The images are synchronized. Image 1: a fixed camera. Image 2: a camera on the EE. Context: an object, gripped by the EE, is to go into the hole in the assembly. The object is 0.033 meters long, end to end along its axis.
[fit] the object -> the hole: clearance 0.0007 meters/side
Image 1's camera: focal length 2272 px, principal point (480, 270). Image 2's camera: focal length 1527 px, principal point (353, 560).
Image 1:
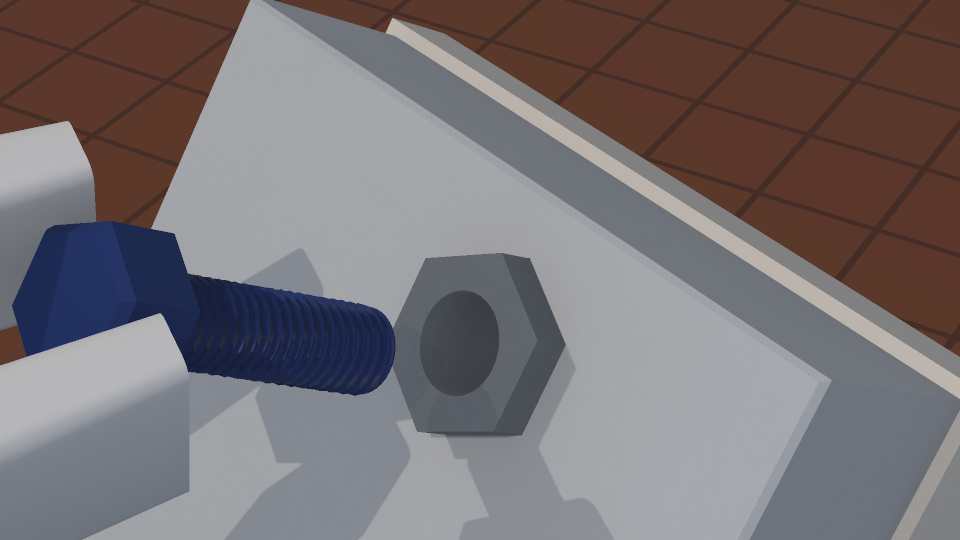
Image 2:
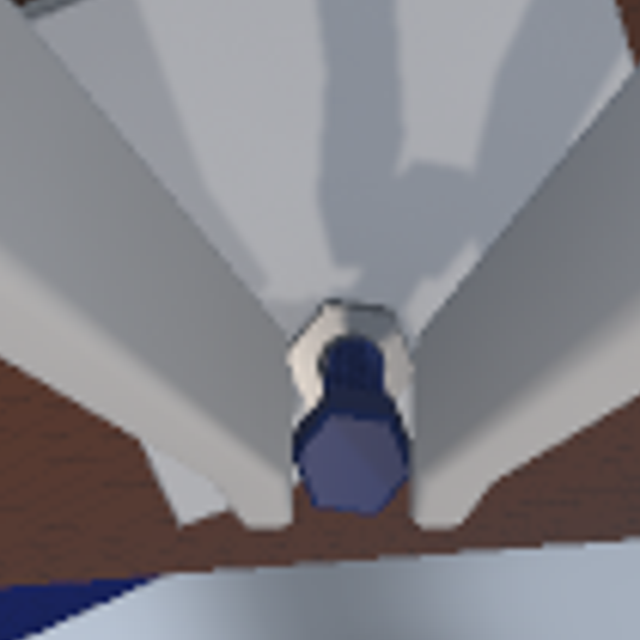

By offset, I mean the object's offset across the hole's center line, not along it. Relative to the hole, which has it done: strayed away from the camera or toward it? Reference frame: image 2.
toward
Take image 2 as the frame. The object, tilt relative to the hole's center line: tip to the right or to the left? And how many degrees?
0°
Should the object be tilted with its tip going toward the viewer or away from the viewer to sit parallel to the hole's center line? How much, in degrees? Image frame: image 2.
1° away
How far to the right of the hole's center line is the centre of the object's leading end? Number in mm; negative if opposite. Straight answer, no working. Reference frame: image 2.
0
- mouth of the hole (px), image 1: (458, 343)
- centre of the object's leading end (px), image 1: (364, 350)
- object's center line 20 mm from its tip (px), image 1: (195, 323)
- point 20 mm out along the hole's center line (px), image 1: (298, 318)
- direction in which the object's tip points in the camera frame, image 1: [0.64, 0.13, 0.76]
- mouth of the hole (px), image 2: (351, 365)
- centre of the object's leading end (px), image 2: (354, 365)
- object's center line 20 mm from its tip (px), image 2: (353, 421)
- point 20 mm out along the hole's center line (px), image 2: (351, 414)
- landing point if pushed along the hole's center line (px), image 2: (354, 344)
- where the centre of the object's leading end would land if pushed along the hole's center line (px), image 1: (436, 360)
